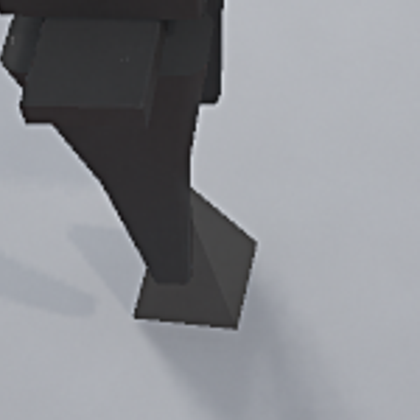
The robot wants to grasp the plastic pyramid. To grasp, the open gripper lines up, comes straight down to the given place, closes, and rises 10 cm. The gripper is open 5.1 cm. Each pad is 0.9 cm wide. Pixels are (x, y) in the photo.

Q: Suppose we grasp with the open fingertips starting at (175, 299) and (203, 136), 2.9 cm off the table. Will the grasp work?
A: Yes
